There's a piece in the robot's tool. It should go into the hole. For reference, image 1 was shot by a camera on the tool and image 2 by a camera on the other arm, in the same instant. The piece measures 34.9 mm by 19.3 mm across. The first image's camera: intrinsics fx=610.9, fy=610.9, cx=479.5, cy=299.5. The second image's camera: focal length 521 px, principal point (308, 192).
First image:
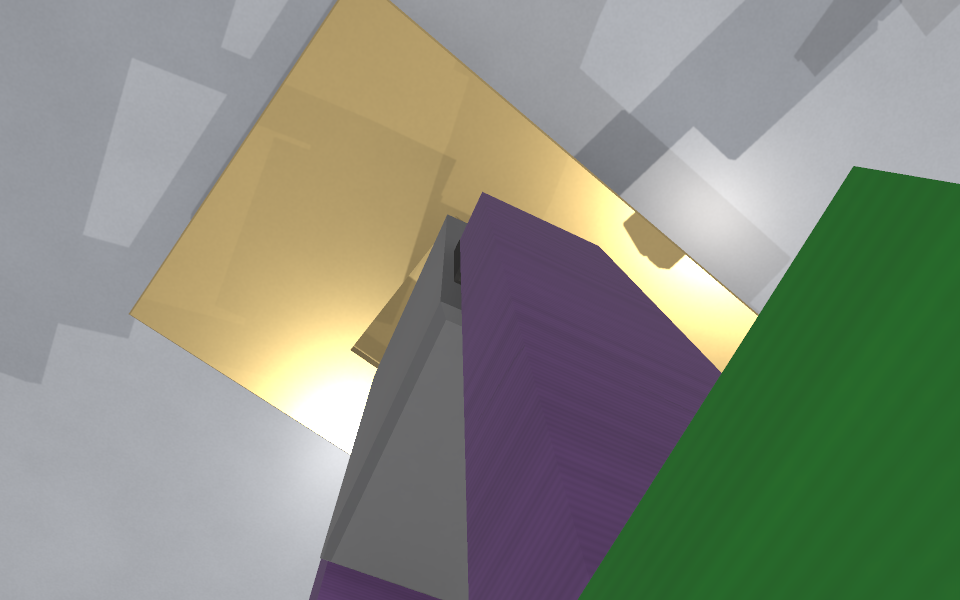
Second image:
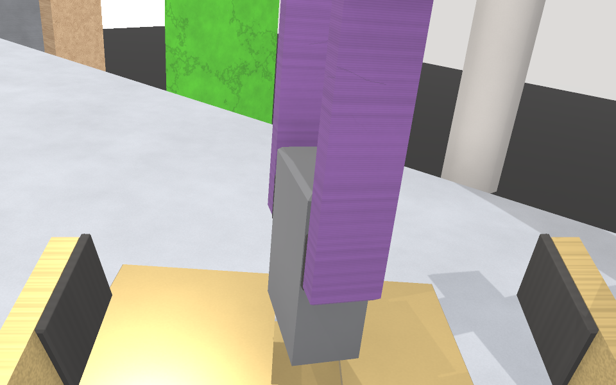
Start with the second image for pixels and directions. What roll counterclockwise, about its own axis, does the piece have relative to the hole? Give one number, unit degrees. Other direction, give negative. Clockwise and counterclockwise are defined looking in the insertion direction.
14
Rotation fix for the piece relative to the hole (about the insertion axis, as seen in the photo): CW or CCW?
CW
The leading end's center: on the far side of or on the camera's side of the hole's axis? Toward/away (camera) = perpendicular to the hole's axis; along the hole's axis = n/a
camera's side
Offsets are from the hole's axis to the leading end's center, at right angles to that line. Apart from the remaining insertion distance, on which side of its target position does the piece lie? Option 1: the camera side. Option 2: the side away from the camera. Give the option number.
1
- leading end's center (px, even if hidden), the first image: (456, 316)
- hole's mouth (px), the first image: (441, 314)
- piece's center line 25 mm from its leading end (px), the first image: (456, 372)
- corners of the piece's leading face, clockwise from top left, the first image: (450, 221), (533, 259), (461, 402), (382, 370)
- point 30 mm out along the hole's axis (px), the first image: (437, 376)
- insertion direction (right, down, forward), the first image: [-0.04, -0.31, 0.95]
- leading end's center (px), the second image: (309, 325)
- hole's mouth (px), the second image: (306, 343)
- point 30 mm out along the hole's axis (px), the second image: (314, 264)
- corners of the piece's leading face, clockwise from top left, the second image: (271, 295), (320, 291), (352, 358), (294, 365)
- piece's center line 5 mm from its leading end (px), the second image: (310, 311)
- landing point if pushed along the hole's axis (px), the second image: (305, 353)
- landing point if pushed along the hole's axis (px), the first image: (456, 298)
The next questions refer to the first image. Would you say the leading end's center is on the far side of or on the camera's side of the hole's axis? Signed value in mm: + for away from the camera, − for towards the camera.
-3.7
